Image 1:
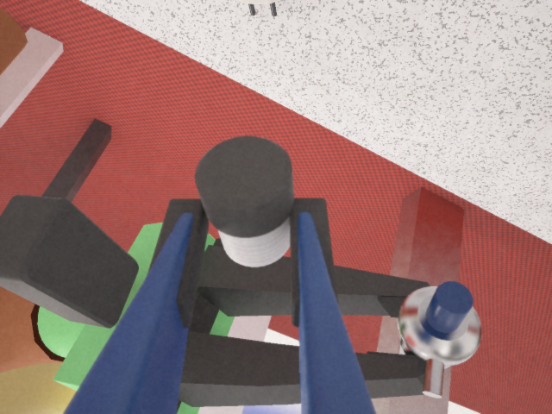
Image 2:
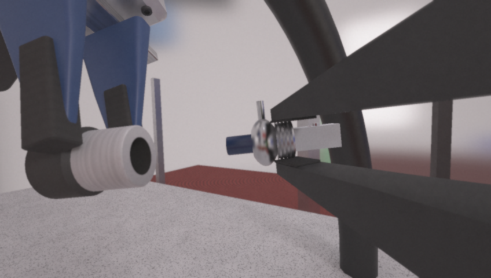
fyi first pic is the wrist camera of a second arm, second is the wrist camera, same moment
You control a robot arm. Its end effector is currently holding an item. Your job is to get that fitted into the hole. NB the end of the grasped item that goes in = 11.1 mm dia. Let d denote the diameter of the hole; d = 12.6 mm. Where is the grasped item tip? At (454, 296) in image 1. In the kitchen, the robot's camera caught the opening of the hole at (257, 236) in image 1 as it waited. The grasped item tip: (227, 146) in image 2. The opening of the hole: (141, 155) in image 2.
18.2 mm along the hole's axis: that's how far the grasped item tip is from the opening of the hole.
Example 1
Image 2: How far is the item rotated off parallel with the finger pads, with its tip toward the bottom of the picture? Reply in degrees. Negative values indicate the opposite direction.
0
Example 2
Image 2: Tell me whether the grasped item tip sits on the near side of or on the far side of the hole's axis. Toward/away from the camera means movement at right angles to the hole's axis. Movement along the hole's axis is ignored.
Far side
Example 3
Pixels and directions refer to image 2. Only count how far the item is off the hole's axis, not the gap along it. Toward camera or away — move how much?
59.4 mm toward the camera.
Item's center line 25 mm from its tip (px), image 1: (436, 328)
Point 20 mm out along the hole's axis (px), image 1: (264, 269)
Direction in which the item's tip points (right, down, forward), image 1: [-0.07, -0.60, -0.79]
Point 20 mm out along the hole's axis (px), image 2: (200, 149)
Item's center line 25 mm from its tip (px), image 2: (270, 141)
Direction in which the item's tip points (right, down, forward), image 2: [-0.99, 0.11, 0.09]
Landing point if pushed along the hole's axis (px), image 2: (197, 149)
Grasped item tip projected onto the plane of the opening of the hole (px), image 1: (471, 267)
